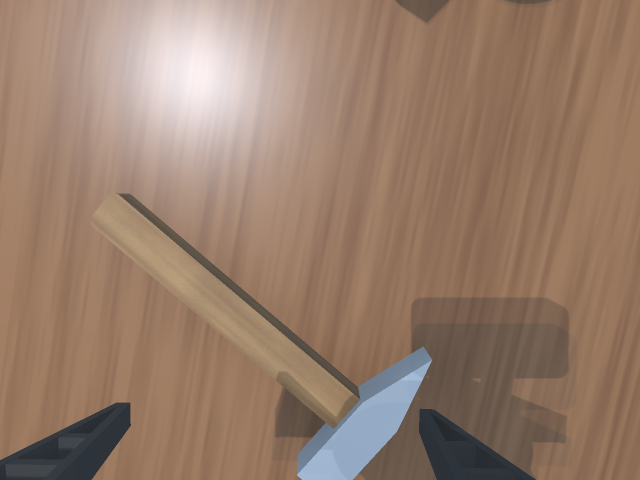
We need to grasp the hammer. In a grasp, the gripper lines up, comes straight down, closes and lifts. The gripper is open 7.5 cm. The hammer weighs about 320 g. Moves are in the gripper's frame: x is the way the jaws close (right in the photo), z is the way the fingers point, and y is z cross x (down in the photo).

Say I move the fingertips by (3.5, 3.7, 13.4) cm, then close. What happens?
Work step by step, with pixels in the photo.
Open fingertips: (289, 375) and (434, 378)
Their height above the table: 1.2 cm
Way in: a finger hits the hammer at (288, 384).
Answer: A finger hits the hammer on the way in.
